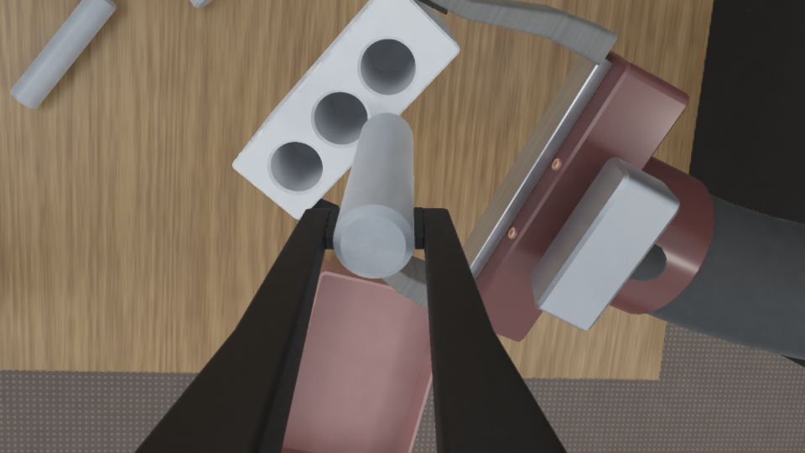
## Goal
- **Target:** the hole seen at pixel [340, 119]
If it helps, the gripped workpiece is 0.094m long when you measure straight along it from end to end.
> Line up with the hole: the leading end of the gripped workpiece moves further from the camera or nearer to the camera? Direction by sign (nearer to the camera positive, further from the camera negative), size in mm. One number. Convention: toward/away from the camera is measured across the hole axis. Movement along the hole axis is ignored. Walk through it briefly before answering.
Tip at (386, 137), hole at (340, 119)
Gap along the axis ≈ 4.3 mm
Pushed straight in, it lands at (387, 134)
Its miss has a component of 4.6 px further from the camera
Scale that way ≈ 2.61 px/mm
Offset = 4.6 / 2.61 = 1.8 mm
So: +1.8

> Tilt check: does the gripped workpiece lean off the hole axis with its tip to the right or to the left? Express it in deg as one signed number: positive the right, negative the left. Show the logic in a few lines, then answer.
Tip at (386, 137)
50 mm back along its center line: (381, 183)
If it were straight, that would be at (383, 183)
The difference has a component of 2.1 px to the left
At about 3.35 px/mm, that's 2.1 / 3.35 = 0.6 mm
Its tail end leans asin(0.6 / 50) = 1° that way, so its tip points to the right
So: +1

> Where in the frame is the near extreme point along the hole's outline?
(345, 93)

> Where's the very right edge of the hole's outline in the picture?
(367, 125)

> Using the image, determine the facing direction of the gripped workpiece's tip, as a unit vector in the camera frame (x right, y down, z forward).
[0.01, -0.40, 0.92]

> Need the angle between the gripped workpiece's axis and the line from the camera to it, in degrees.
16

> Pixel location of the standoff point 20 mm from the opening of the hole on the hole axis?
(335, 133)

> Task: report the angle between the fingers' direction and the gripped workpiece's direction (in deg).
1
